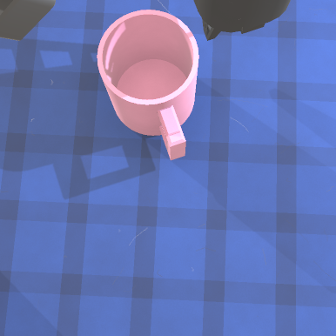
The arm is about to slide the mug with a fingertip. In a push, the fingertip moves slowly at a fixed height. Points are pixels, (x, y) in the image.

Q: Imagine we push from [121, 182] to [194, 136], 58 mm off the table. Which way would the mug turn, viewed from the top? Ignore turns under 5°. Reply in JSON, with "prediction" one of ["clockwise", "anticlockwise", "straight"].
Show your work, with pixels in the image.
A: In the image, it goes mostly right.
The center of mass is at [154, 87]. Projected to the push's height, it's at [152, 75].
The push's line passes below the center of mass.
Pushing right, below the center of mass, turns it counterclockwise.
Answer: {"prediction": "anticlockwise"}
